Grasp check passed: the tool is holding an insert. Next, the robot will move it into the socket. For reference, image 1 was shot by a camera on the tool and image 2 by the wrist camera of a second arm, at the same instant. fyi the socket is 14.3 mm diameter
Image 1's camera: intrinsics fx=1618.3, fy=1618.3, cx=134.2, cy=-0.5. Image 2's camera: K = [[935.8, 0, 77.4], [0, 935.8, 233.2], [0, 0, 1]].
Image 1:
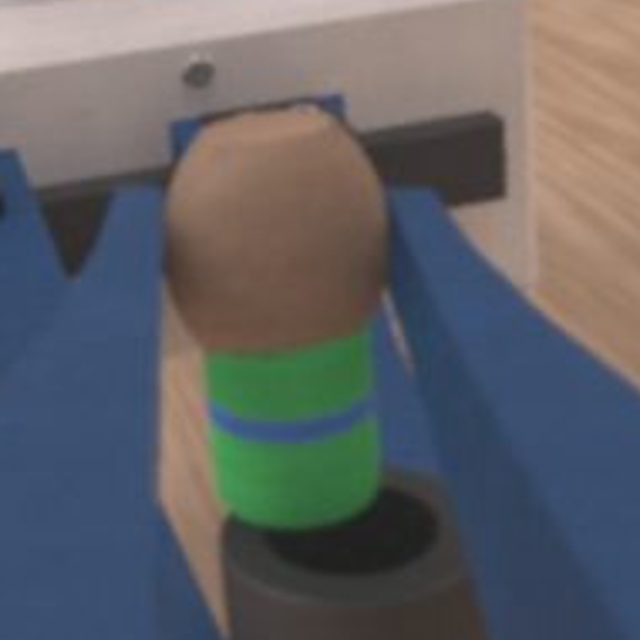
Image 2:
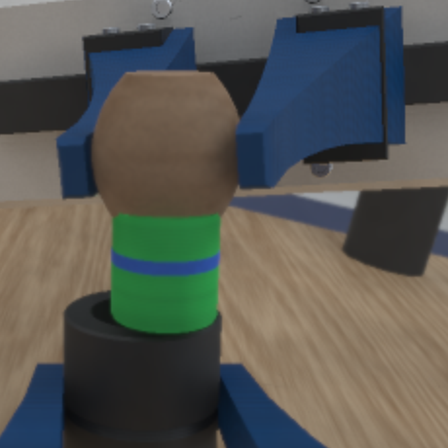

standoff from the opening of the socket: 1.3 mm
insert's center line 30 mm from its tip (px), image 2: [169, 86]
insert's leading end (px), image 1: [298, 486]
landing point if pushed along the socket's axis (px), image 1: [299, 500]
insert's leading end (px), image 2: [163, 315]
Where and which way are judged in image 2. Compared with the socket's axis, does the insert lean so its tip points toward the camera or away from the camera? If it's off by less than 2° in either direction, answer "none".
none
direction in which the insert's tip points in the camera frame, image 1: [0.10, 0.98, 0.20]
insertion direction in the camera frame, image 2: [0.00, 0.97, 0.24]
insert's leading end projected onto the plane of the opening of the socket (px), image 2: [163, 325]
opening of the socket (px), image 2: [142, 311]
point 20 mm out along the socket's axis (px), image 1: [331, 297]
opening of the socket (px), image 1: [351, 527]
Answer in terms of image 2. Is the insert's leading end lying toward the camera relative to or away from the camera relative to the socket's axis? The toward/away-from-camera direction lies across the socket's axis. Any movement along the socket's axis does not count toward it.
toward
